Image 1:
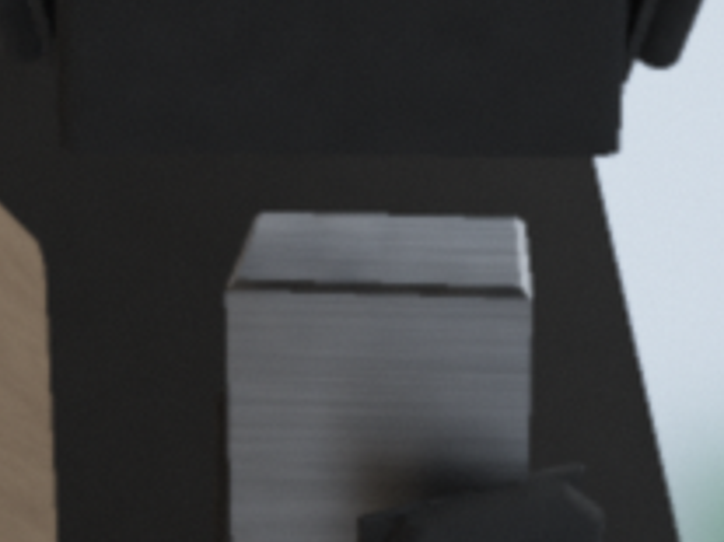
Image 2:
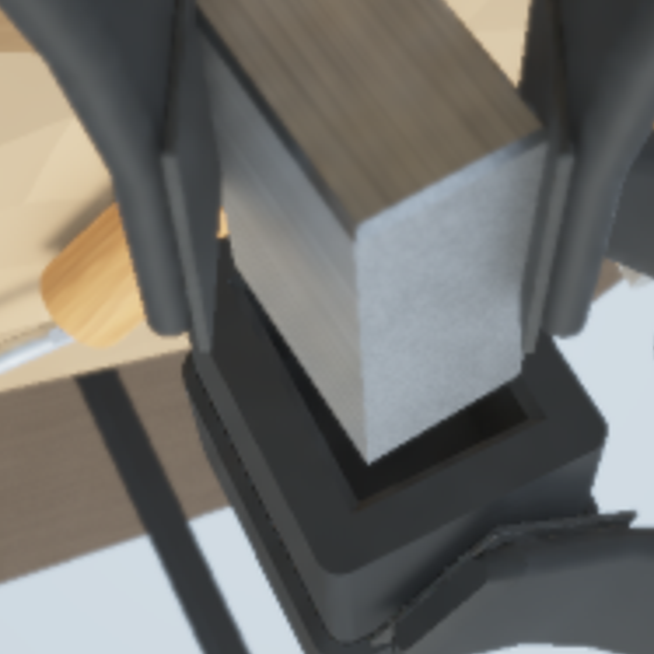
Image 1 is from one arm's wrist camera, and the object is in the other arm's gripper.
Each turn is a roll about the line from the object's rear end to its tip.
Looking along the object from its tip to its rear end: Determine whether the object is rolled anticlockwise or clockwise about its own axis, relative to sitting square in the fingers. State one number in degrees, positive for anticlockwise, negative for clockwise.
-32

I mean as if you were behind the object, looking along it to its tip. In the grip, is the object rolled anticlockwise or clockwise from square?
anticlockwise
